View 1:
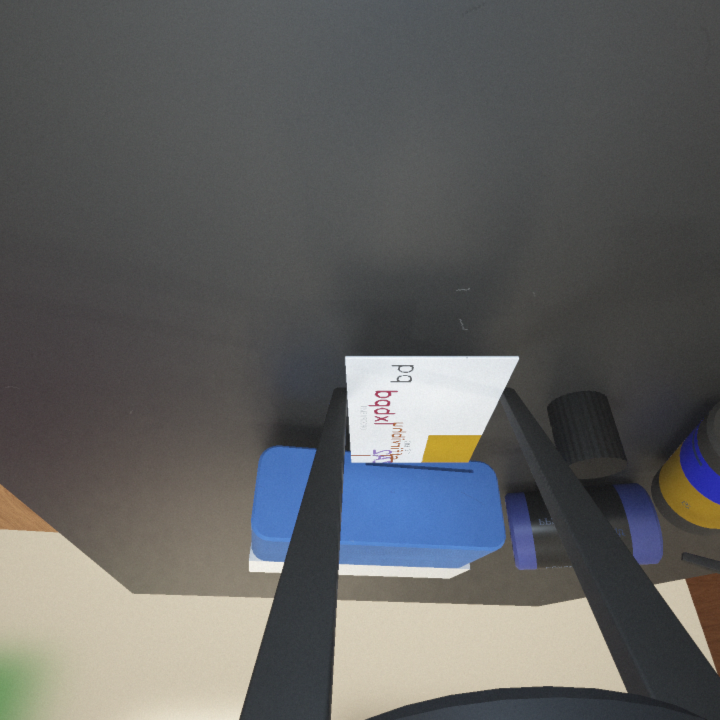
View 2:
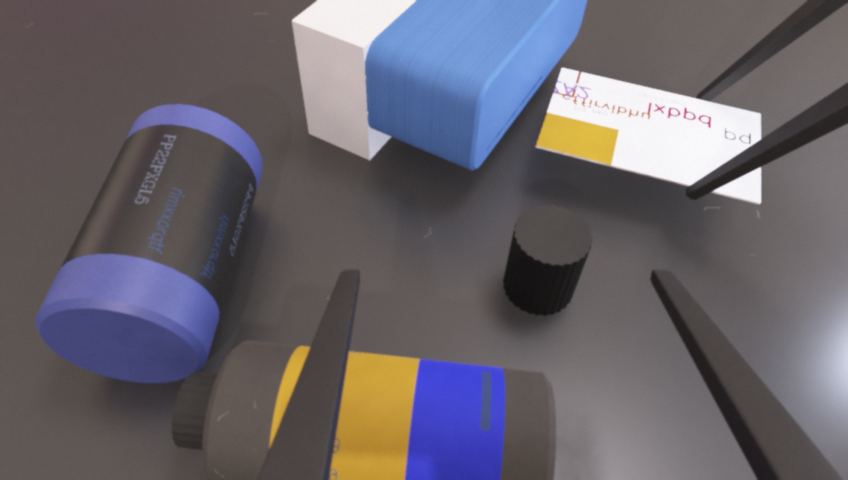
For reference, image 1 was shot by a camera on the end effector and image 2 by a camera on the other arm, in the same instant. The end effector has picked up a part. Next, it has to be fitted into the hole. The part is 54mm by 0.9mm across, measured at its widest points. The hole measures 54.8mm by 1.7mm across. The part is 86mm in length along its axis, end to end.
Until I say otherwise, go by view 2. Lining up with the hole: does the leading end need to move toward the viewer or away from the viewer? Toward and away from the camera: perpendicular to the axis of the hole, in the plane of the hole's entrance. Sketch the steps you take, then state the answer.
View 2: leading end at [549, 105], hole at [515, 111]
View 1: leading end at [409, 461], hole at [420, 467]
Let g be the gap along the axis, d the offset away from view 2's camera, and s the offset downward in view 2
s ≈ -7.1 mm
In view 2 it looks 12.2 mm out along the axis: 0.97 g + 0.24 d = 12.2
In view 1 it looks -5.4 mm across the axis (right is positive): -1.0 d - 0.01 s = -5.4
Solving: g = 11.2 mm, d = 5.5 mm
Final answer: toward
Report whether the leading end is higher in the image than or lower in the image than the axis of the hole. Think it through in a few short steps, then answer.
Leading end at [549, 105], hole at [515, 111]
Gap along the axis ≈ 11.3 mm
Pushed straight in, it lands at [525, 96]
Its miss has a component of 17.1 px toward the top of the picture
Scale that way ≈ 2.42 px/mm
Offset = 17.1 / 2.42 = 7.1 mm
Final answer: higher
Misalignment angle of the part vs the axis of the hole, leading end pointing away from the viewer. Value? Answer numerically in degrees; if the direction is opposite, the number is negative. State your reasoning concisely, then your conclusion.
If it were straight, the part would be seen about 78° from end-on
It's seen about 88° from end-on
Its rear end leans 88 - 78 = 10° away from the viewer, so its leading end points toward the viewer
Final answer: -10
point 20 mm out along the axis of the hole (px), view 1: [433, 452]
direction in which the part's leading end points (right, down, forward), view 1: [0.00, 0.56, 0.83]
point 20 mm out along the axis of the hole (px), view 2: [559, 127]
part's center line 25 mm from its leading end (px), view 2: [608, 119]
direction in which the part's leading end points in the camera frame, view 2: [-0.95, -0.27, 0.17]
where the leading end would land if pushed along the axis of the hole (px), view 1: [403, 470]
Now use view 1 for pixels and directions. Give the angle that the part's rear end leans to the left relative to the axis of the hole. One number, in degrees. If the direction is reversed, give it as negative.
11
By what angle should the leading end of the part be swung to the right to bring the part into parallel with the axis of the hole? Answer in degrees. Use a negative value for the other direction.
-11
